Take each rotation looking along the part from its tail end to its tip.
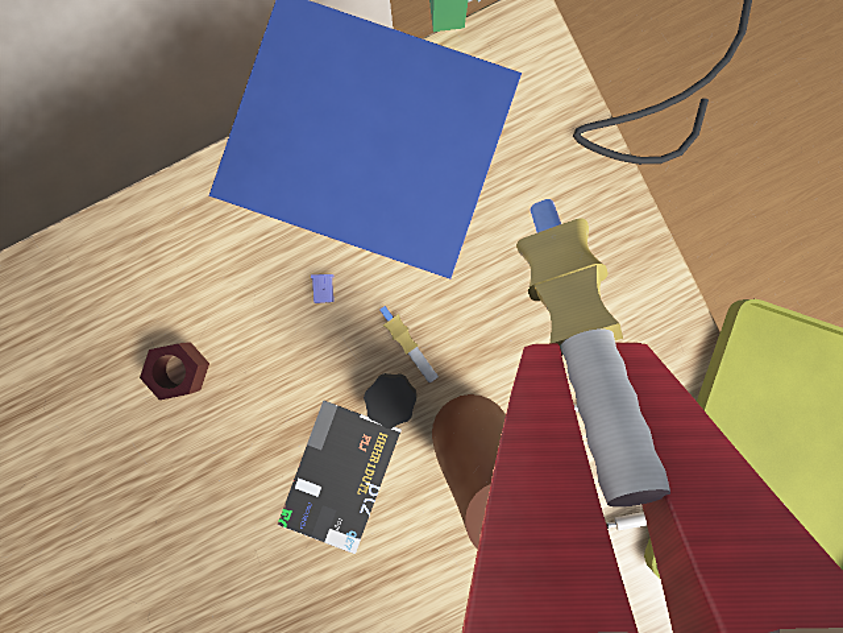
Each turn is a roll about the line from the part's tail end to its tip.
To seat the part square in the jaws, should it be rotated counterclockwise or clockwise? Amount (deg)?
24 deg clockwise

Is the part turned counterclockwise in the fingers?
yes
